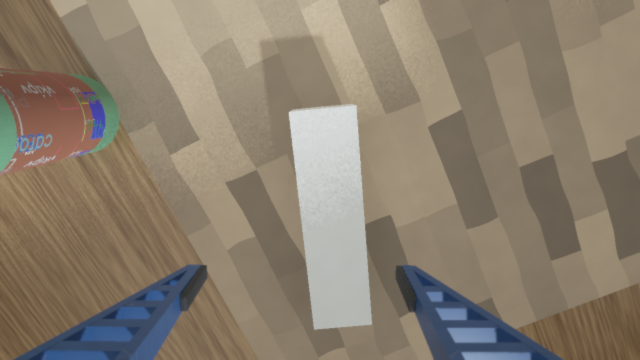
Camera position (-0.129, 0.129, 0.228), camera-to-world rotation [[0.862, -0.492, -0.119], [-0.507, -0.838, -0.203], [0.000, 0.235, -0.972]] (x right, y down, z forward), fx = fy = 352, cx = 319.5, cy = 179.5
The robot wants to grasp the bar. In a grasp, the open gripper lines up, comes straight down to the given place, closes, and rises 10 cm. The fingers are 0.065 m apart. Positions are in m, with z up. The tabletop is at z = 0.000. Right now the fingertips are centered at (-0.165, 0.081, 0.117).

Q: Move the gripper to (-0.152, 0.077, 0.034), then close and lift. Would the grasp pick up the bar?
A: No.

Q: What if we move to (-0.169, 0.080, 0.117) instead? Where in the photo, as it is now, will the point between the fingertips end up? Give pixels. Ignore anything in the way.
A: (291, 280)

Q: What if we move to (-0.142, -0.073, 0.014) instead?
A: (448, 355)

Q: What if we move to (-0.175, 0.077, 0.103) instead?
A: (287, 273)

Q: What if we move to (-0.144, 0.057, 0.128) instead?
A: (391, 316)

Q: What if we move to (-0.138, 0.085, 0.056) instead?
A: (348, 182)
